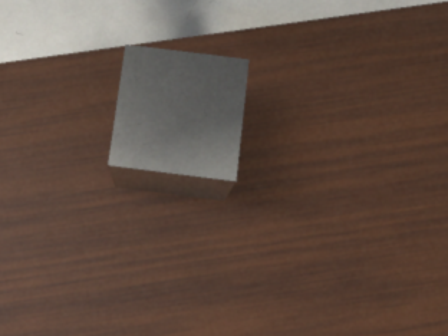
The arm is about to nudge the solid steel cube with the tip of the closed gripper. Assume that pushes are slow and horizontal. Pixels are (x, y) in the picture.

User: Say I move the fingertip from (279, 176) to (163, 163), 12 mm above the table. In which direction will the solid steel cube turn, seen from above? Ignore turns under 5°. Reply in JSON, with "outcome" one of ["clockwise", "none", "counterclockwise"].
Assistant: {"outcome": "clockwise"}
